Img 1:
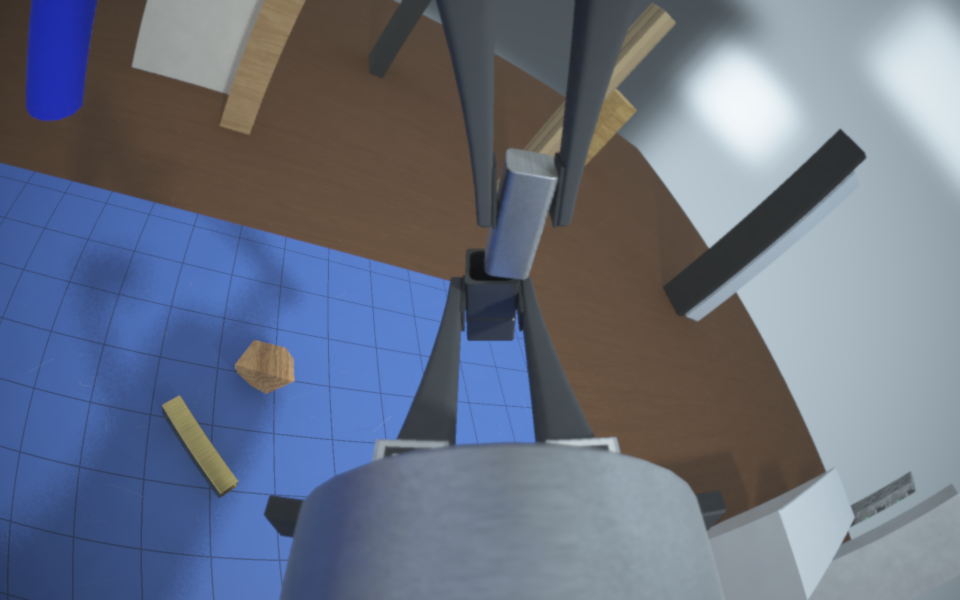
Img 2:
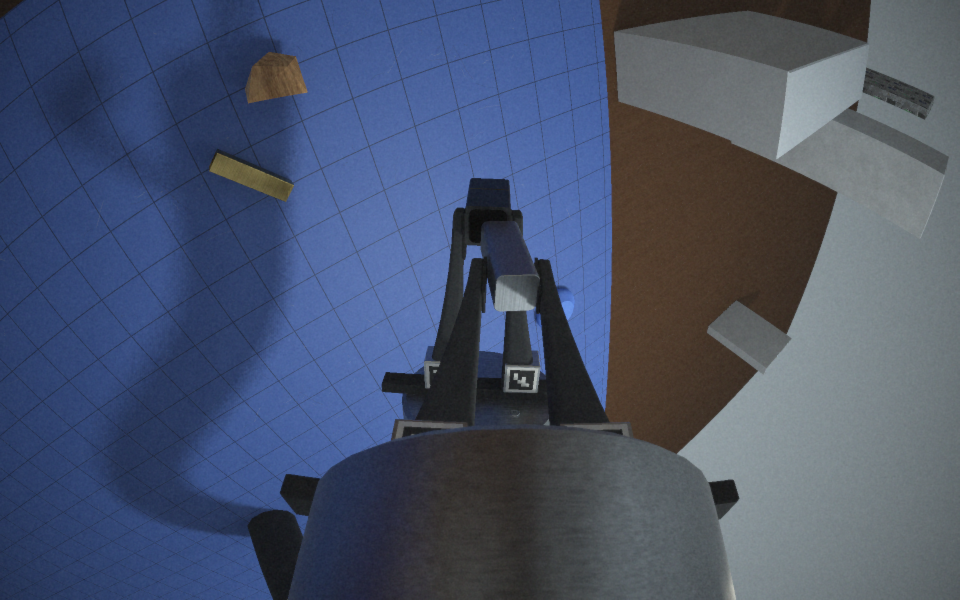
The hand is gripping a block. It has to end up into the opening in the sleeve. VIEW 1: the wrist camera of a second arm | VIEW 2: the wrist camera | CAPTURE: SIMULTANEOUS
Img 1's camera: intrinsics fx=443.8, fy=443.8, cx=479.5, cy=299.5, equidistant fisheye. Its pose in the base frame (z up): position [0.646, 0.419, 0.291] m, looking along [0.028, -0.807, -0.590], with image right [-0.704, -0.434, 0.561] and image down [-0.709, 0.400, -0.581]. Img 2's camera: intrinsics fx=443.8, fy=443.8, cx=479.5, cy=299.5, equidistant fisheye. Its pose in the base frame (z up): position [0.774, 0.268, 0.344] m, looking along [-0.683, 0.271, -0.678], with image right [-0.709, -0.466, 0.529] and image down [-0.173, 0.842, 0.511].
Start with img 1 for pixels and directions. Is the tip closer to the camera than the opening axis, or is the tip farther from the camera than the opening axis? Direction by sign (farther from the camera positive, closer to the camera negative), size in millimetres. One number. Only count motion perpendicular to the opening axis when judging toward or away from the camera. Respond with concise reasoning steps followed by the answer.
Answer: Img 1: tip at [506, 263], opening at [491, 265]
Img 2: tip at [499, 237], opening at [487, 226]
Let g be the gap along the axis, d the offset away from img 1's camera, and s the offset to the right in img 1
s ≈ 4.9 mm
In img 1 it looks 0.9 mm out along the axis: 0.74 g + 0.67 d - 0.01 s = 0.9
In img 2 it looks 3.9 mm out along the axis: 0.46 g - 0.89 d + 0.04 s = 3.9
Solving: g = 3.4 mm, d = -2.4 mm
Answer: -2.4
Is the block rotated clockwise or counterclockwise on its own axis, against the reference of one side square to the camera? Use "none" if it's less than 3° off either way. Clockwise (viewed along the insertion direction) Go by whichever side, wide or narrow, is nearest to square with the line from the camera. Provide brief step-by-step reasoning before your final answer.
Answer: Across its tip, its midline runs from [484, 260] to [527, 265]
Square to the camera, that would run from [485, 257] to [527, 268]
So it's rolled about 11° counterclockwise
Answer: Counterclockwise
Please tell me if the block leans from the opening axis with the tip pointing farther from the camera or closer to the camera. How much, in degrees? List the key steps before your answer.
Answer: If it were straight, the block would be seen about 49° from end-on
It's seen about 50° from end-on
Its back end leans 50 - 49 = 1° farther from the camera, so its tip points closer to the camera
Answer: Closer, 1°
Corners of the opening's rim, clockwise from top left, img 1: [469, 251], [512, 251], [515, 280], [468, 280]
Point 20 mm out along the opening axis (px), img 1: [492, 218]
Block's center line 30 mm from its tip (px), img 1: [525, 187]
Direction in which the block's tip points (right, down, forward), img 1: [-0.15, 0.68, 0.71]
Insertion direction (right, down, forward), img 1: [0.00, 0.69, 0.72]
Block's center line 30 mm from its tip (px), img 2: [512, 279]
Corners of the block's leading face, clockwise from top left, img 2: [481, 220], [518, 220], [515, 252], [480, 253]
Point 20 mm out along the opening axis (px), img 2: [486, 252]
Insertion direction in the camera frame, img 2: [0.04, -0.60, 0.80]
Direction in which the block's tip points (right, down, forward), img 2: [-0.12, -0.60, 0.79]
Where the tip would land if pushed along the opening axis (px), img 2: [499, 233]
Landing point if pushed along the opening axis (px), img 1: [505, 270]
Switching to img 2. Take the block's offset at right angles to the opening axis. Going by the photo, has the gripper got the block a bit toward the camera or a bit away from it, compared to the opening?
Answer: A bit away from the camera, 2.7 mm.
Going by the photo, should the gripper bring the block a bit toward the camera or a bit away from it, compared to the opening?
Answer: A bit toward the camera, 2.7 mm.
